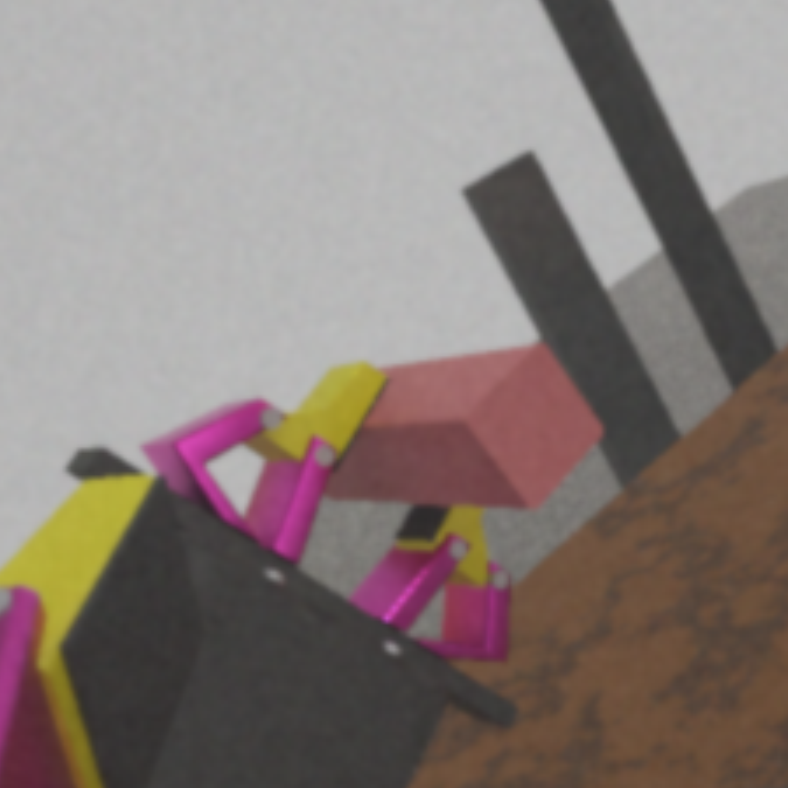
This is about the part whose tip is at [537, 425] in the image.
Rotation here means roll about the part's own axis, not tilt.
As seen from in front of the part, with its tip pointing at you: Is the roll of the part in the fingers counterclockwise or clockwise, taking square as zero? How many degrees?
clockwise, 16°

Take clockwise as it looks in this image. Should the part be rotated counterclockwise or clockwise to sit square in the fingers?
counterclockwise

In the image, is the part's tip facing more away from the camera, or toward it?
toward

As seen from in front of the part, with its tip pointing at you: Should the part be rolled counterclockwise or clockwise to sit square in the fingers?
counterclockwise

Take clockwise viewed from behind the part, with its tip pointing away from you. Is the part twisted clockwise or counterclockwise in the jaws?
counterclockwise
